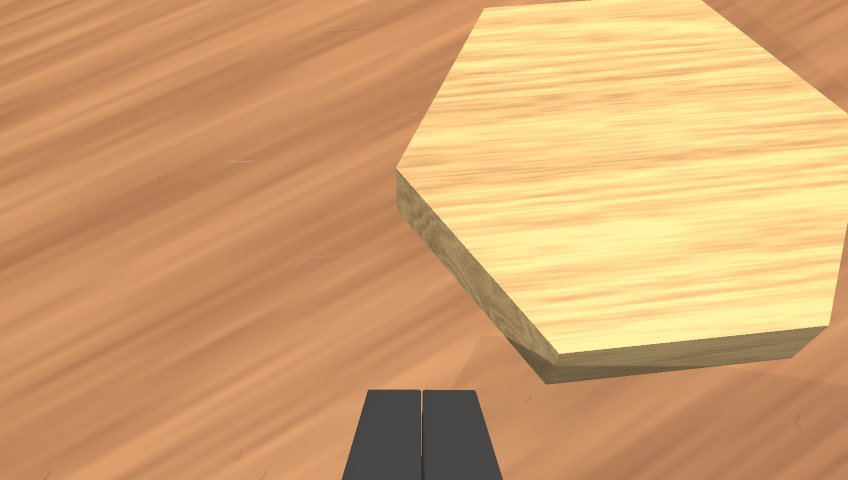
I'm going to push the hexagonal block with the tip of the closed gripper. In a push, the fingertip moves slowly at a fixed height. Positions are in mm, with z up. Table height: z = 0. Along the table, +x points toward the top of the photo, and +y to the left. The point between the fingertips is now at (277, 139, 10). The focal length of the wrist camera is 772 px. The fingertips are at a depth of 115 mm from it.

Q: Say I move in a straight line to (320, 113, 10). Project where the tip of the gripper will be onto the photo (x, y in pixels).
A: (571, 212)

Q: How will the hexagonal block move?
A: It slides along with almost no turn.

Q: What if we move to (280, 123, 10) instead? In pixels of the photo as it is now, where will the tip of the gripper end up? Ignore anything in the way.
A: (526, 434)

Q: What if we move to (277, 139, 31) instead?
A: (422, 406)

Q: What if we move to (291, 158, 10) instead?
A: (301, 367)
